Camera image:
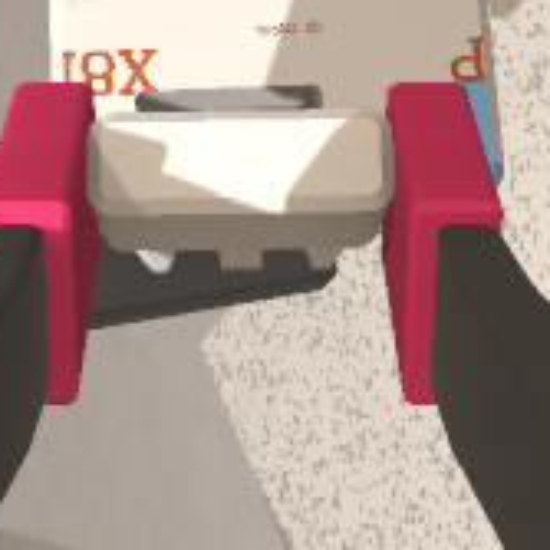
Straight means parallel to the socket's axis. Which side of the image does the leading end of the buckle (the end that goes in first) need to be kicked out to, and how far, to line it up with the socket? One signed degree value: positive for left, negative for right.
4°
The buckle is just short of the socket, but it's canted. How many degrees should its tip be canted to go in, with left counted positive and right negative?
+4°
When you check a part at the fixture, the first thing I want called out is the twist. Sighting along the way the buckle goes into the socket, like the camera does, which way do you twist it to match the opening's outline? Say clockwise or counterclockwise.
counterclockwise
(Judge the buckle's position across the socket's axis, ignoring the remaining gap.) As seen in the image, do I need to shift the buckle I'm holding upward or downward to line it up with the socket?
upward
